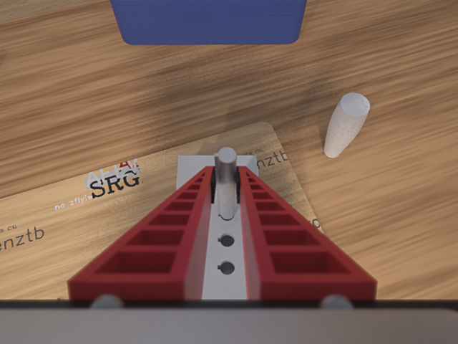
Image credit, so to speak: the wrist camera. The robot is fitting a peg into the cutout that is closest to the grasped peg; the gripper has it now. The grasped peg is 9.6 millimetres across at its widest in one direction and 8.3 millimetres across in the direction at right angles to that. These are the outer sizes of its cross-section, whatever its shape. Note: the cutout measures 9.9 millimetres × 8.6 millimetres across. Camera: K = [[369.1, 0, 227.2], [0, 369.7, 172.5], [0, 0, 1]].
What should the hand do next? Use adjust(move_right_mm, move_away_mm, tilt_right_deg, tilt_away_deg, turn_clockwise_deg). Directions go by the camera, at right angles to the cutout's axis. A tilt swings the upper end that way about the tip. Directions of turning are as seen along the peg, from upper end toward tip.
adjust(-0.1, 0.0, 0, 0, 0)
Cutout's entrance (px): [227, 214]
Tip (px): [227, 213]
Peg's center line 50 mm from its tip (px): [227, 177]
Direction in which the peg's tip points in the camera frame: [0.00, 0.44, 0.90]
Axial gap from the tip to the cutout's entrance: 2 mm
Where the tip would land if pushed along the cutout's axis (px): [227, 214]
